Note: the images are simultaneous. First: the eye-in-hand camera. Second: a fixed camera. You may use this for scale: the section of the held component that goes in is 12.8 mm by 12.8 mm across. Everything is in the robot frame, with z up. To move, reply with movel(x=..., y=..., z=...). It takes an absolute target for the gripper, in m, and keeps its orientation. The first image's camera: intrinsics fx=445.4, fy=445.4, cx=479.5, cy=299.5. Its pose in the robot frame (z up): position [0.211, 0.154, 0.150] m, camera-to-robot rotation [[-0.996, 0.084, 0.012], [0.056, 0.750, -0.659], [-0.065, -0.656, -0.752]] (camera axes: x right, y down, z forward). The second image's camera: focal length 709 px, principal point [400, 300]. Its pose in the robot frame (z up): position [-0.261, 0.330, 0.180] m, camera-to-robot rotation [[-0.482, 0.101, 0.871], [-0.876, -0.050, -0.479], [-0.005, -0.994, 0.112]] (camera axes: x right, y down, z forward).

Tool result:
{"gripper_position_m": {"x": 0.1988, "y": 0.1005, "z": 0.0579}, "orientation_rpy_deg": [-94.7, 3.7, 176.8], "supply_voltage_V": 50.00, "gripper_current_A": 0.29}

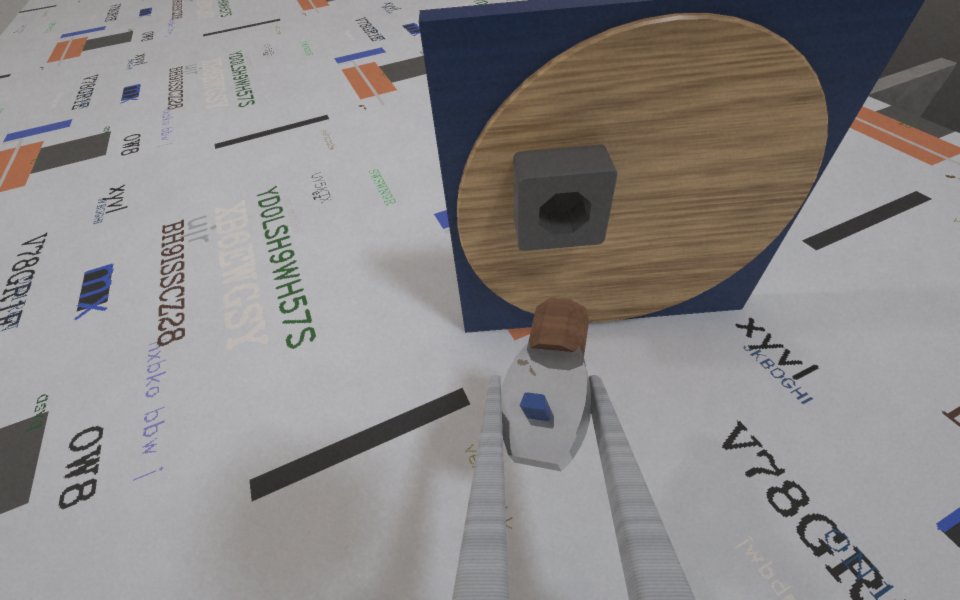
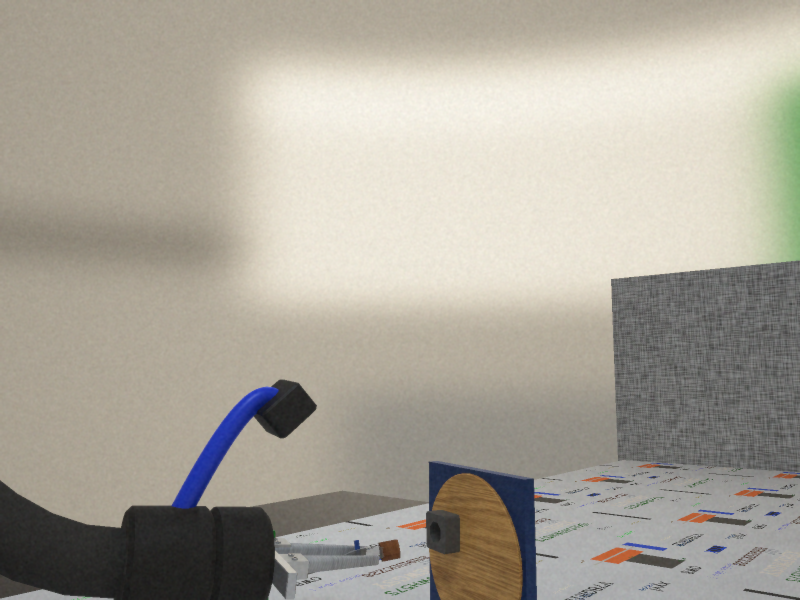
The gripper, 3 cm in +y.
movel(x=0.1988, y=0.1305, z=0.0579)
